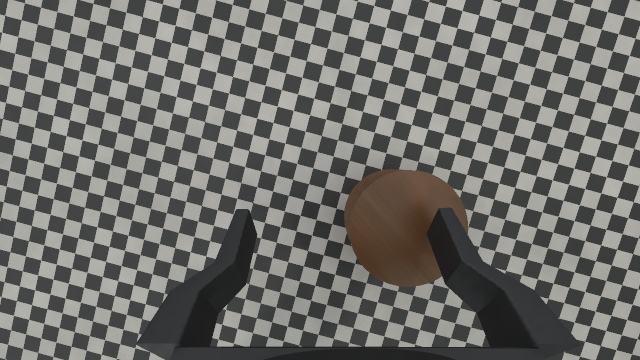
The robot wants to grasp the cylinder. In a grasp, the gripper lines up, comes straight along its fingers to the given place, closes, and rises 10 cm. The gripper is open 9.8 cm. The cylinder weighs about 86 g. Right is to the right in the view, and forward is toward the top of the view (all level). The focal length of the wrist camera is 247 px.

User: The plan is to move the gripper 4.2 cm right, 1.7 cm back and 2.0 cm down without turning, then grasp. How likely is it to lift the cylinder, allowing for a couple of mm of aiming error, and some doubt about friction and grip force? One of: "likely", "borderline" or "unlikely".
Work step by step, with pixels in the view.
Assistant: Open fingertips: [328, 242] and [484, 241]
Their height above the table: 2.7 cm
Way in: clear.
The fingers overlap it by 2.3 cm from their tips.
Width at the pads: 6.8 cm
Once gripped, the pads press on it about 5° from head-on.
Weight: about 86 g
Center of mass: [398, 221]
The pads can hold that.
Answer: likely
